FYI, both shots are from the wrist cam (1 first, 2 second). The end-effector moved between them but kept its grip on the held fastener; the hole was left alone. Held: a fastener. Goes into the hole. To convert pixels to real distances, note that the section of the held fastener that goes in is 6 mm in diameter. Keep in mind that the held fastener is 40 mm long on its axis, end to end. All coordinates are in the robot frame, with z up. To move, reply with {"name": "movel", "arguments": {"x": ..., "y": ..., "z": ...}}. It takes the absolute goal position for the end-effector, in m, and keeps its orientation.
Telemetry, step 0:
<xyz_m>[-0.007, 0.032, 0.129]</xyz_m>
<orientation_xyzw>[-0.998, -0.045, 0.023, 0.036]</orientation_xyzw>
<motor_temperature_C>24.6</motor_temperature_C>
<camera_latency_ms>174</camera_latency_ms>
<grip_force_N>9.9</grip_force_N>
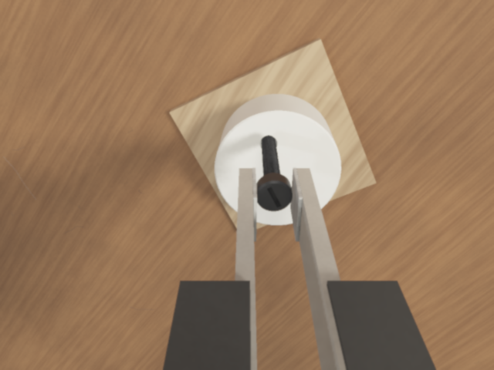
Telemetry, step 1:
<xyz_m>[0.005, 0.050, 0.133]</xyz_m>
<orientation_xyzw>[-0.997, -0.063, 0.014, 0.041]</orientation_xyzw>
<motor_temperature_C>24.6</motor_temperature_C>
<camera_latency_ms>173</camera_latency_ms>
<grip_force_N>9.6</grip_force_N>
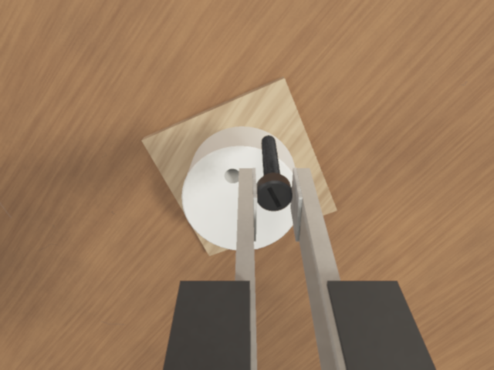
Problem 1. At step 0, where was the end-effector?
[-0.007, 0.032, 0.129]

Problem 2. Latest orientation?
[-0.997, -0.063, 0.014, 0.041]

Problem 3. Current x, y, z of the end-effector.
[0.005, 0.050, 0.133]
